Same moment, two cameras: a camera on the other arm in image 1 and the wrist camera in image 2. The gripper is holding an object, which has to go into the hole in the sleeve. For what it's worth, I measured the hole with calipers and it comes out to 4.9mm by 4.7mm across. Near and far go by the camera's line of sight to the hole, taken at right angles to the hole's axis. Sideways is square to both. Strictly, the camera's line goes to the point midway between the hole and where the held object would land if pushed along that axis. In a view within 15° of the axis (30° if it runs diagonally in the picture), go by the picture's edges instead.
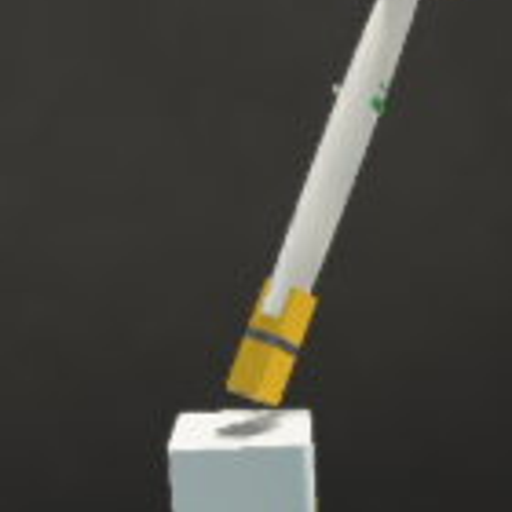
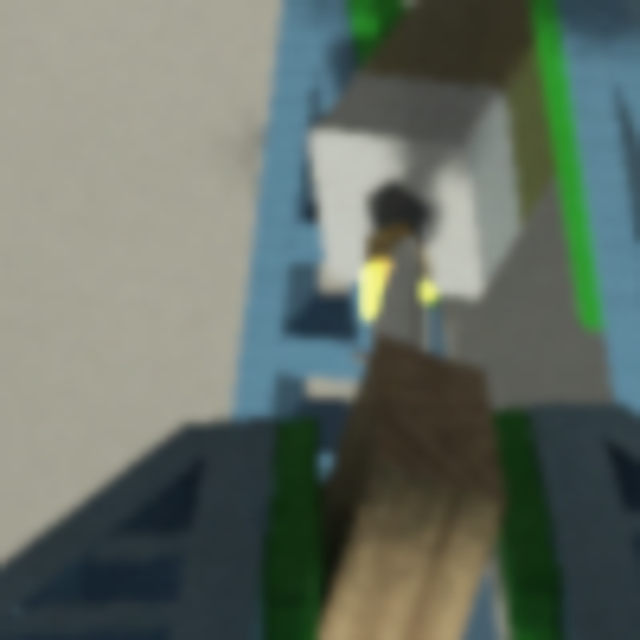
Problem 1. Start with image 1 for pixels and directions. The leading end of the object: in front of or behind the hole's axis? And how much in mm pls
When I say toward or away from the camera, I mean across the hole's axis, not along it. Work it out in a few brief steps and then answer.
Image 1: tip at x=249, y=395, hole at x=241, y=428
Image 2: tip at x=394, y=257, hole at x=395, y=213
Let g be the gap along the axis, d the offset away from image 1's camera, and s the offset to the right in image 1
s ≈ 0.9 mm
In image 1 it looks 2.6 mm out along the axis: 0.97 g + 0.25 d = 2.6
In image 2 it looks 2.4 mm out along the axis: 0.64 g - 0.59 d - 0.48 s = 2.4
Solving: g = 3.1 mm, d = -1.5 mm
So: In front, 1.5 mm
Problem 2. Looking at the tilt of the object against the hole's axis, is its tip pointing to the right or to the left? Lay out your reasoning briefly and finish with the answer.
Tip at x=249, y=395
30 mm back along its center line: x=370, y=74
If it were straight, that would be at x=225, y=38
The difference has a component of 147.2 px to the right
At about 11.7 px/mm, that's 147.2 / 11.7 = 12.6 mm
Its rear end leans asin(12.6 / 30) = 25° that way, so its tip points to the left
So: Left
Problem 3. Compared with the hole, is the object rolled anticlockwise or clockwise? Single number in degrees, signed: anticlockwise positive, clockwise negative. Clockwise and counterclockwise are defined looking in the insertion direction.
-22
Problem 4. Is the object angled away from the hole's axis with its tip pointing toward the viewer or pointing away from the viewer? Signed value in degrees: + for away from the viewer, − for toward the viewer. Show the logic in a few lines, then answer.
If it were straight, the object would be seen about 77° from end-on
It's seen about 96° from end-on
Its rear end leans 96 - 77 = 19° away from the viewer, so its tip points toward the viewer
So: -19
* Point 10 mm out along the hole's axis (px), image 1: x=233, y=311
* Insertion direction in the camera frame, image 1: [0.07, 1.00, 0.03]
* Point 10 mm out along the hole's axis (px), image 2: x=338, y=296
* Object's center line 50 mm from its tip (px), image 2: x=405, y=488
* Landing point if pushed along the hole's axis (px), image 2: x=411, y=232
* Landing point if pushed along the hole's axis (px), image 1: x=251, y=432
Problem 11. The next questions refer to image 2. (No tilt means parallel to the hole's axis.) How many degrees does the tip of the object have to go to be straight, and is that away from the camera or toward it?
30°, toward the camera
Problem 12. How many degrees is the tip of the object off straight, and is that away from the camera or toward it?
30°, away from the camera
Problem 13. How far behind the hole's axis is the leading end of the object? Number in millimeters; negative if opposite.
+0.5
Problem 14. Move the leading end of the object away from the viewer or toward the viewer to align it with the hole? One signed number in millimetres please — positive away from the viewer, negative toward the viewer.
-0.5
